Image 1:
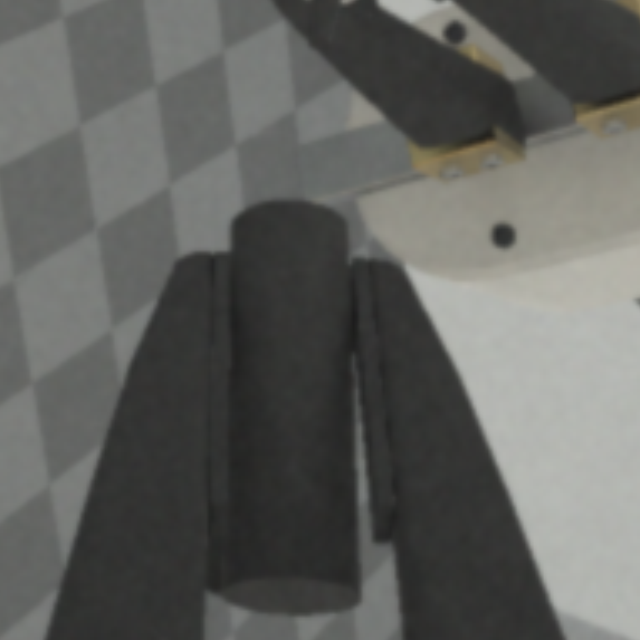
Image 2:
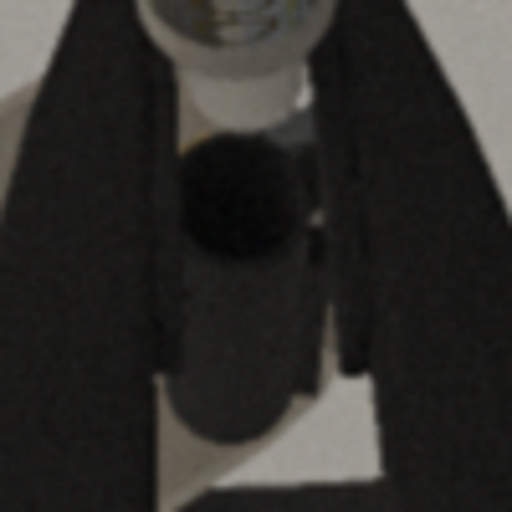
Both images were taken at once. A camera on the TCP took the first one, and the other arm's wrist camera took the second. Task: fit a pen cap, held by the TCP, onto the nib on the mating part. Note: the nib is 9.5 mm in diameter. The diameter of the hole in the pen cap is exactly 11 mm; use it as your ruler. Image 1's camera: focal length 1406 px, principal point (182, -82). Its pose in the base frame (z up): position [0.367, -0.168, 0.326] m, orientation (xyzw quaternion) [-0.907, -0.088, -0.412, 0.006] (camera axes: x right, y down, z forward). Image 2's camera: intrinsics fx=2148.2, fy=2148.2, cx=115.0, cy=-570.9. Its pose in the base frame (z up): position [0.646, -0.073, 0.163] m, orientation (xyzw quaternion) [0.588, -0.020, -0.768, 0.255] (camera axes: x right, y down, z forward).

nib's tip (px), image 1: (318, 43)
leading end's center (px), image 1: (289, 226)
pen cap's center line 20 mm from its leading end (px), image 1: (290, 404)
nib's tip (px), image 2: (250, 119)
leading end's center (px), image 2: (236, 199)
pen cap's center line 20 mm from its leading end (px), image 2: (232, 298)
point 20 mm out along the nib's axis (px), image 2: (258, 197)
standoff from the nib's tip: 30.6 mm
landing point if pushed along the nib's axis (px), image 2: (221, 81)
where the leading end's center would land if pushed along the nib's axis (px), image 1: (322, 25)
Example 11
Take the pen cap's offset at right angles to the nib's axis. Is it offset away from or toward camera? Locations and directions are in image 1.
Toward
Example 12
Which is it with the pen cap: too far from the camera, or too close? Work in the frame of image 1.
Too close to the camera, 3.6 mm.
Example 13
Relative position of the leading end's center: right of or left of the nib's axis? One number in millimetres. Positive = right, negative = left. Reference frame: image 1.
0.1
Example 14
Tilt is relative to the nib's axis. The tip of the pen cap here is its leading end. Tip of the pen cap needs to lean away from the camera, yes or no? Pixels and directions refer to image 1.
Yes
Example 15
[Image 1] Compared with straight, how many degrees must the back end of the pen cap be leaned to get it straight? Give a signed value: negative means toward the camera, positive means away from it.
-6°
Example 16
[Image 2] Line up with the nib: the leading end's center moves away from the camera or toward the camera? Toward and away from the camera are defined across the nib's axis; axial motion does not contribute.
toward
